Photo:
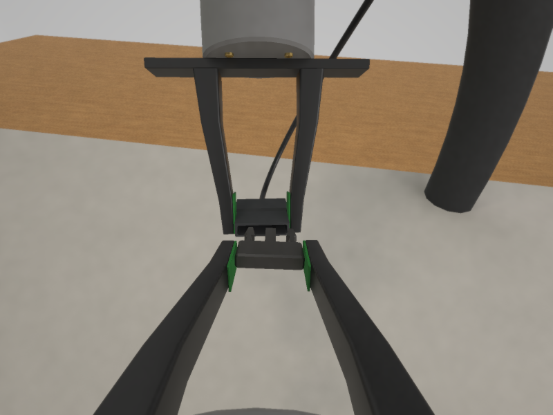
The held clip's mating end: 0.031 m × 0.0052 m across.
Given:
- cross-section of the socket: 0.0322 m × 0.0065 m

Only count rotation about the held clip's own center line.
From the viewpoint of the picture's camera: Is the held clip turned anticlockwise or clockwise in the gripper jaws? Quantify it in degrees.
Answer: 3° clockwise
